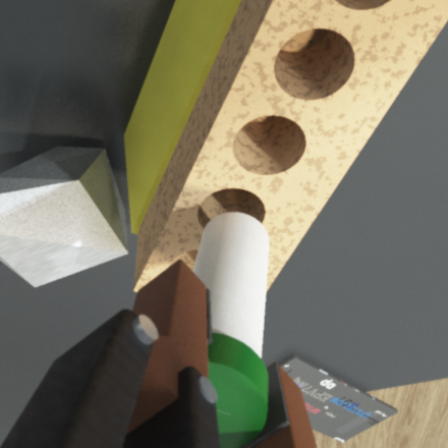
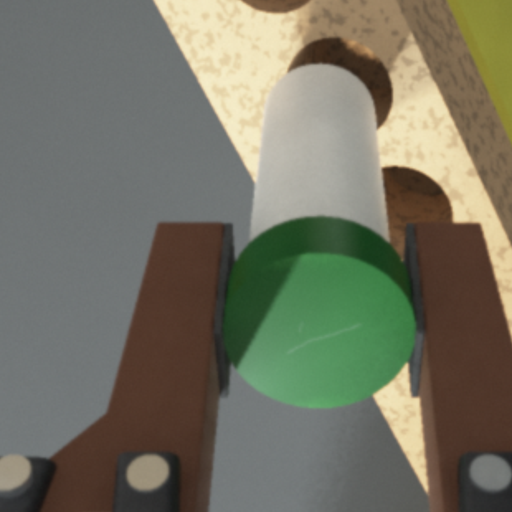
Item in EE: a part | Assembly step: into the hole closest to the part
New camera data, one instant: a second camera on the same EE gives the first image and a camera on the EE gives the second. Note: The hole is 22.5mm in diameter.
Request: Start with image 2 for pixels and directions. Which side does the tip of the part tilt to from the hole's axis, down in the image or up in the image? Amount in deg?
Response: up, 1 degree
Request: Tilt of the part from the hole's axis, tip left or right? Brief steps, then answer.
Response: Tip at (319, 113)
50 mm back along its center line: (319, 256)
If it were straight, that would be at (226, 244)
The difference has a component of 89.3 px right
At about 6.51 px/mm, that's 89.3 / 6.51 = 13.7 mm
Its tail end leans asin(13.7 / 50) = 16° that way, so its tip points left
Final answer: left
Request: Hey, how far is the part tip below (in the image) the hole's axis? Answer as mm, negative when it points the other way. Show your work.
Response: Tip at (319, 113), hole at (338, 91)
Gap along the axis ≈ 11.6 mm
Pushed straight in, it lands at (335, 91)
Its miss has a component of 0.4 px down in the image
Scale that way ≈ 4.67 px/mm
Offset = 0.4 / 4.67 = 0.1 mm
Final answer: 0.1
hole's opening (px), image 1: (231, 214)
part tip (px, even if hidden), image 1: (235, 240)
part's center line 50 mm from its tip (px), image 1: (217, 348)
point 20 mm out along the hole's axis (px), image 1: (236, 258)
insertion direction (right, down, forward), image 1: [-0.02, -0.60, 0.80]
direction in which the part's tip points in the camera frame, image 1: [0.14, -0.40, 0.90]
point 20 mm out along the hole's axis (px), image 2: (310, 131)
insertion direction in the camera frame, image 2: [0.27, -0.47, 0.84]
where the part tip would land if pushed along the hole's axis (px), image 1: (233, 215)
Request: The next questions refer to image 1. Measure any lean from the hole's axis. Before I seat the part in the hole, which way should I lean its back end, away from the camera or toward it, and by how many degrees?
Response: Away from the camera, by 14 degrees.
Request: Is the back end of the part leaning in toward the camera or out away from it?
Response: toward
